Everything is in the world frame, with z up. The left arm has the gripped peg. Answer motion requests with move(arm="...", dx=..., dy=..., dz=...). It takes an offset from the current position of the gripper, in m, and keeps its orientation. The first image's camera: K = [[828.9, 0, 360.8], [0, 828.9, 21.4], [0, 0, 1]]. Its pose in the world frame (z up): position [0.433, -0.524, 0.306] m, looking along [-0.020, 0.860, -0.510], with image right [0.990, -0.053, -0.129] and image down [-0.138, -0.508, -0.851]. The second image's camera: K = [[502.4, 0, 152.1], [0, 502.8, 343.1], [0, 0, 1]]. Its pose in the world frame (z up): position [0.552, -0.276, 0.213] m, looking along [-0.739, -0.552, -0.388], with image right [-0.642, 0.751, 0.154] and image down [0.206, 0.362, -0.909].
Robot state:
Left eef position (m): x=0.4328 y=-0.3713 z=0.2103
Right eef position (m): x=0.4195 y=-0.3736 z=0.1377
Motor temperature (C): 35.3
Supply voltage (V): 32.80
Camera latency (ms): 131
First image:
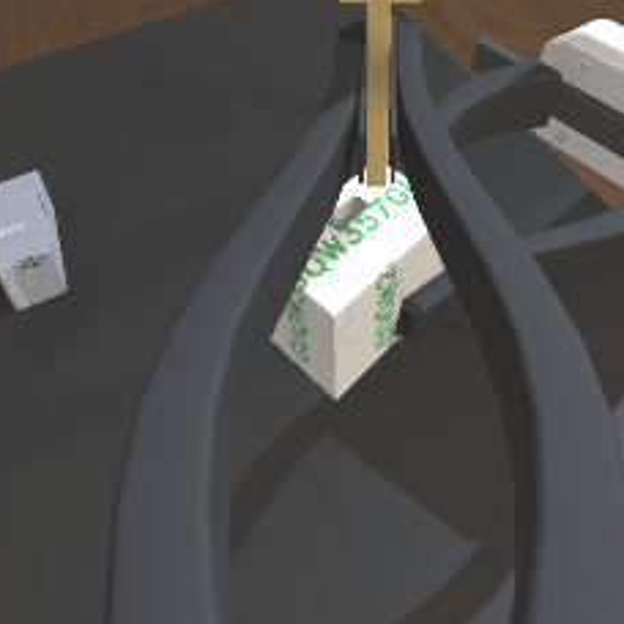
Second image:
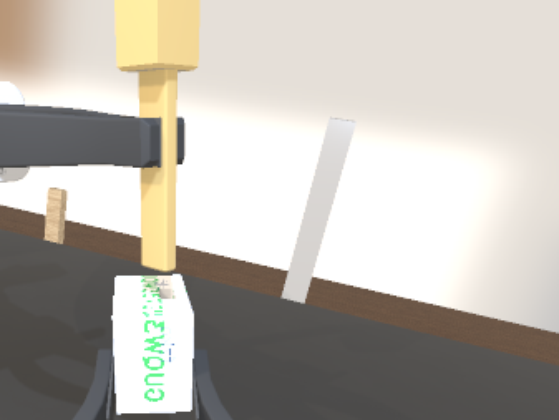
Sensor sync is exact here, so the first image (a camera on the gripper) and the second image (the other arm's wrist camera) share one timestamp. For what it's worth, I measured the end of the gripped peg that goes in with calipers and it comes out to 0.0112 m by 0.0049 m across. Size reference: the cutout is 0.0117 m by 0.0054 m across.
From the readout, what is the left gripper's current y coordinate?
-0.3713
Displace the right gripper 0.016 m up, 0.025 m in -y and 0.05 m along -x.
move(arm="right", dx=-0.0500, dy=-0.0250, dz=0.0160)
